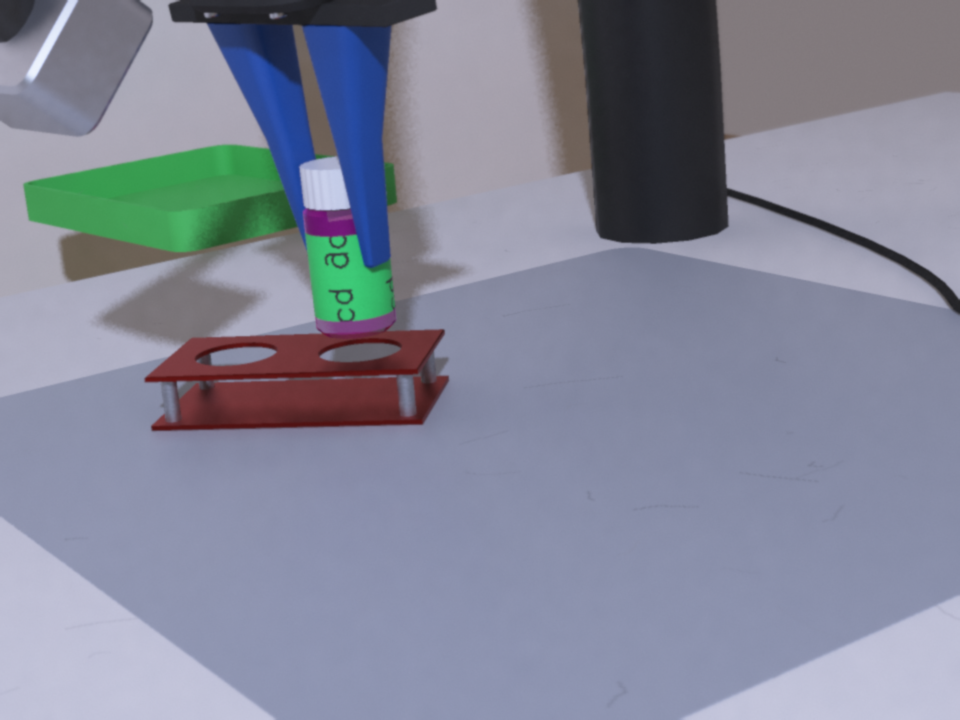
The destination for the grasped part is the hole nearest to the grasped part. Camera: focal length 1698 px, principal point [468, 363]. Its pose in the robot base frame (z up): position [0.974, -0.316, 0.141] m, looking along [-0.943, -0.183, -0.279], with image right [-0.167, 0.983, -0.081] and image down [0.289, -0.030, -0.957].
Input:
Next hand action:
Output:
It's lined up and straight, so guide it straight in.
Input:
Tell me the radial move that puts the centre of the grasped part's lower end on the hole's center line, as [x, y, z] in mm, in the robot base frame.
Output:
[-0.3, 0.2, 0.0]
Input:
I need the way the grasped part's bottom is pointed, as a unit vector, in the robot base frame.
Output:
[-0.01, 0.00, -1.00]
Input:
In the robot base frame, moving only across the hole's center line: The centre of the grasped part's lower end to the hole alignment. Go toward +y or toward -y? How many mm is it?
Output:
+y, 0.2 mm
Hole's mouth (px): [360, 349]
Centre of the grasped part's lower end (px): [357, 329]
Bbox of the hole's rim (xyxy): [318, 338, 401, 361]
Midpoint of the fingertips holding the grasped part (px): [349, 258]
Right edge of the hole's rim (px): [401, 345]
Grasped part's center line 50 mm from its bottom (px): [339, 170]
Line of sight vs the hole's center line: 74.6°
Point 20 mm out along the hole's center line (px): [353, 287]
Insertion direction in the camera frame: [0.08, 0.96, 0.28]
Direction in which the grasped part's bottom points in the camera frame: [0.09, 0.95, 0.28]
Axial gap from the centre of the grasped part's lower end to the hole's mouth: 6.8 mm
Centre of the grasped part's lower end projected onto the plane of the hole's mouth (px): [359, 350]
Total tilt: 0.4°
